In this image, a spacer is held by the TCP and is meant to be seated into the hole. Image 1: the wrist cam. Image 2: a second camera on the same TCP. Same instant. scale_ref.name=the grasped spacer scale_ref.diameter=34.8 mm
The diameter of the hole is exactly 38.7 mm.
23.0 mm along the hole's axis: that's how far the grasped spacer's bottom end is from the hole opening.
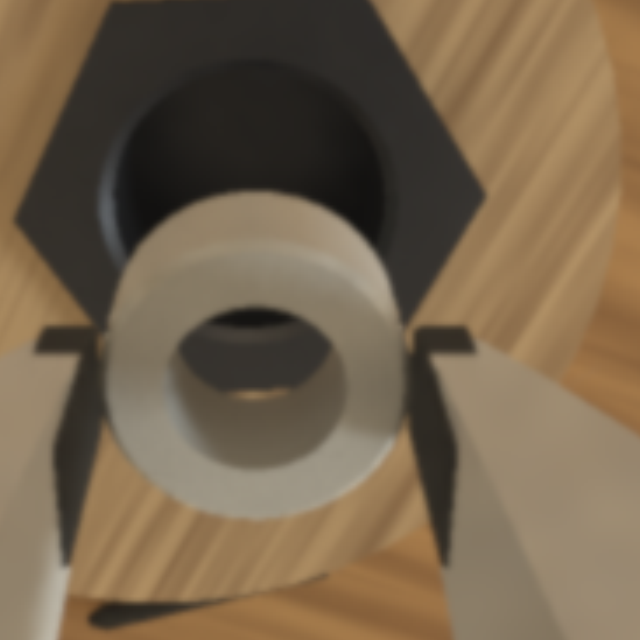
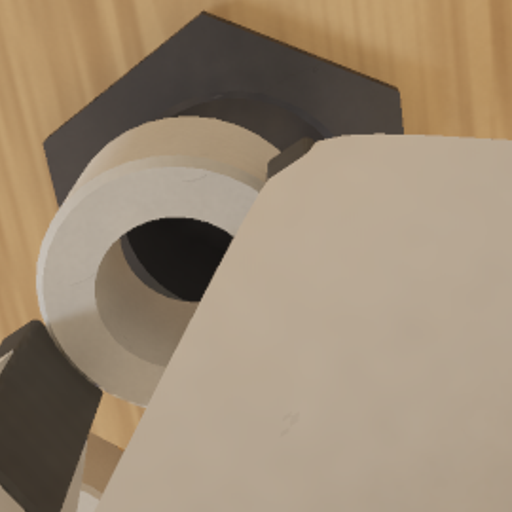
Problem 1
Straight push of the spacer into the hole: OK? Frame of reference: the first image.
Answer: Not yet. Shift the spacer 7.7 mm closer to the camera. Then slide it straight in.
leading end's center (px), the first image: (254, 326)
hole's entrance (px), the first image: (248, 208)
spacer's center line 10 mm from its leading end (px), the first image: (254, 361)
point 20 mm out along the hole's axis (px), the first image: (248, 259)
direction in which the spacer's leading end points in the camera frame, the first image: [-0.01, -0.39, 0.92]
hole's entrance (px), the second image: (236, 213)
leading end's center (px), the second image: (192, 237)
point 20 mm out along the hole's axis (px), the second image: (231, 265)
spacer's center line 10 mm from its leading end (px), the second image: (185, 268)
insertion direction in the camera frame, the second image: [-0.01, -0.33, 0.95]
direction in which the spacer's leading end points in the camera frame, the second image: [-0.01, -0.33, 0.94]
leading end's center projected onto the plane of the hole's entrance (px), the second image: (205, 180)
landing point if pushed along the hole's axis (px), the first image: (254, 259)

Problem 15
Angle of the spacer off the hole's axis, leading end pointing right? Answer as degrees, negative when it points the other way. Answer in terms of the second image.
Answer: 0

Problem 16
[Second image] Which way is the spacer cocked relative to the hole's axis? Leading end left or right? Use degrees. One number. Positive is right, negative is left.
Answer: 0

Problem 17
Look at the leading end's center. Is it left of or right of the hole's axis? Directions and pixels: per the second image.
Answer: left
